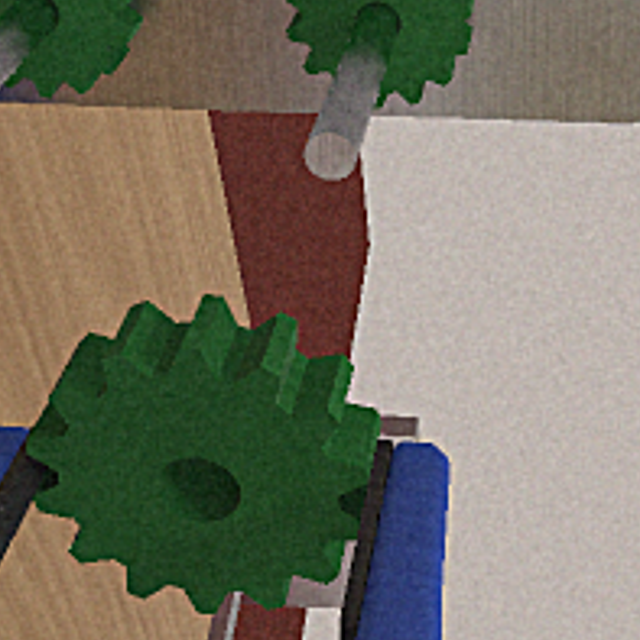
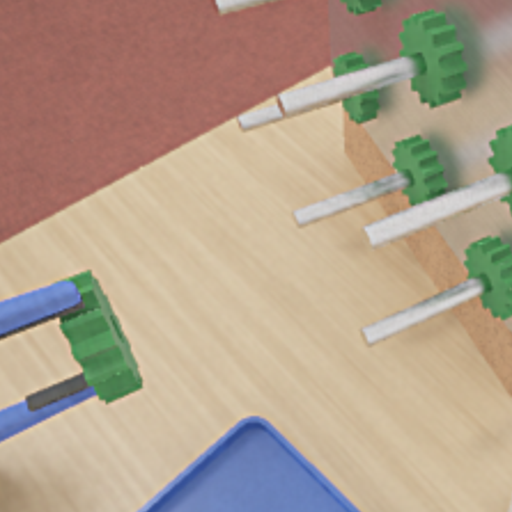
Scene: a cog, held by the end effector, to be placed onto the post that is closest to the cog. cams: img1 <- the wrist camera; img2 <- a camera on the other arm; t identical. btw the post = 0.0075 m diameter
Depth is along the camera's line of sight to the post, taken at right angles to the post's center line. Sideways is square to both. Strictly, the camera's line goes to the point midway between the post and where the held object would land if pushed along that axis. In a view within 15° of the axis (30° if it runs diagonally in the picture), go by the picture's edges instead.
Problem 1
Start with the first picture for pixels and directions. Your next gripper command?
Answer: Shift the cog 1 mm right and 3 mm farther from the camera. Then push it straight on.
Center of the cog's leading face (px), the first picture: (220, 431)
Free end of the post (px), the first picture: (330, 156)
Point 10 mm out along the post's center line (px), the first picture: (318, 188)
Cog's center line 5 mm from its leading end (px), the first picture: (208, 463)
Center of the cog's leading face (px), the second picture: (116, 329)
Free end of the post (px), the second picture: (366, 239)
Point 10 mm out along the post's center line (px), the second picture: (334, 252)
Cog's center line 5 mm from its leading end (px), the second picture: (96, 337)
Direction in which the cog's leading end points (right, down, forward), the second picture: [0.86, -0.39, 0.34]
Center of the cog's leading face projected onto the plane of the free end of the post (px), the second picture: (361, 231)
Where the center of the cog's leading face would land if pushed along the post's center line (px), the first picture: (329, 137)
